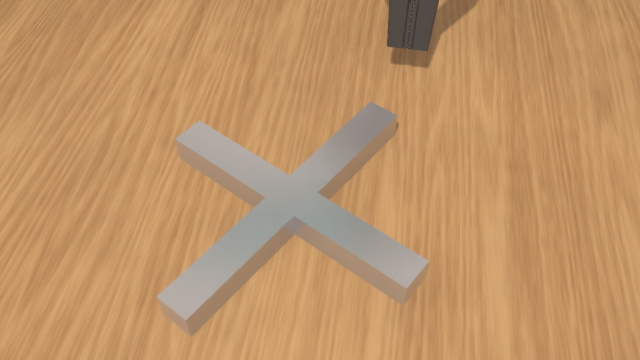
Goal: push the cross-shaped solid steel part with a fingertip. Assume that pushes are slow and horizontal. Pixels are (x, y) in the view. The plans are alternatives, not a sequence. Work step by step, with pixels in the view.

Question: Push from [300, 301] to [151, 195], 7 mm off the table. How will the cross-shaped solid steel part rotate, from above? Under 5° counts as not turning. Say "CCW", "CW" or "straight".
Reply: Center of mass: [292, 204]
Looking along the push, its line passes 32 mm left of the center of mass.
Pushing on the left turns it clockwise.
Answer: CW

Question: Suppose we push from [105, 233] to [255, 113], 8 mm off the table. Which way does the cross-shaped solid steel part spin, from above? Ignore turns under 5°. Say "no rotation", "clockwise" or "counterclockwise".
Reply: Center of mass: [292, 204]
Looking along the push, its line passes 47 mm left of the center of mass.
Pushing on the left turns it clockwise.
Answer: clockwise

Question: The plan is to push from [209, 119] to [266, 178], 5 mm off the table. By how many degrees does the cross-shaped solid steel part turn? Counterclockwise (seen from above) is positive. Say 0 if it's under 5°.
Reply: Center of mass: [292, 204]
Looking along the push, its line passes 1 mm left of the center of mass.
The fingertip meets that side 77° from head-on, so it slides along it, and the force ends up right of the center of mass.
That turns it counterclockwise.
Answer: 12

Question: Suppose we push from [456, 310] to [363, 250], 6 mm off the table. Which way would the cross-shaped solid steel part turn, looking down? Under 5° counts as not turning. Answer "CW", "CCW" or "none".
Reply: Center of mass: [292, 204]
The line of the push goes through the center of mass.
That leaves almost no lever to turn it.
Answer: none

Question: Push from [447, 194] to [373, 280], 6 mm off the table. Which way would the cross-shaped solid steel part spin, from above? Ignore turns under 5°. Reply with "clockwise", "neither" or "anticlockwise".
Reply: Center of mass: [292, 204]
Looking along the push, its line passes 47 mm left of the center of mass.
Pushing on the left turns it clockwise.
Answer: clockwise

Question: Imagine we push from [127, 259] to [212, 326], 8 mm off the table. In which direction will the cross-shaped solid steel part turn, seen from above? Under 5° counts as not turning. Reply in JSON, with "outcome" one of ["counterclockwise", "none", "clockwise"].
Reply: Center of mass: [292, 204]
Looking along the push, its line passes 59 mm right of the center of mass.
Pushing on the right turns it counterclockwise.
Answer: {"outcome": "counterclockwise"}

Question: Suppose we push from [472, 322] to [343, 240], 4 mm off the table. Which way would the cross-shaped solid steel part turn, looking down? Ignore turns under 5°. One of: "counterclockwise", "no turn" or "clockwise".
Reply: Center of mass: [292, 204]
The line of the push goes through the center of mass.
That leaves almost no lever to turn it.
Answer: no turn

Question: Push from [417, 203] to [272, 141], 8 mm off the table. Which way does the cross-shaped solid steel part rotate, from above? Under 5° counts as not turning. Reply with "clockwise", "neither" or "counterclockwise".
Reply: Center of mass: [292, 204]
Looking along the push, its line passes 25 mm right of the center of mass.
Pushing on the right turns it counterclockwise.
Answer: counterclockwise
